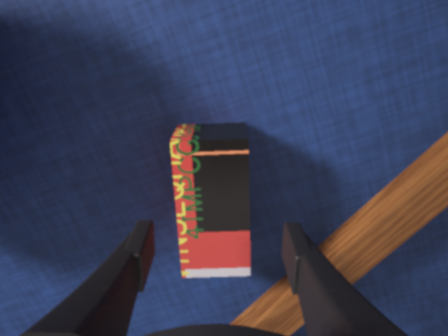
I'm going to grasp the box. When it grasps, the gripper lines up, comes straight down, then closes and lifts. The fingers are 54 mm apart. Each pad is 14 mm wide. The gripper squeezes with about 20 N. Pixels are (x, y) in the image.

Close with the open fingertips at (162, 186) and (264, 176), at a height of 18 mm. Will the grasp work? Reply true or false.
true
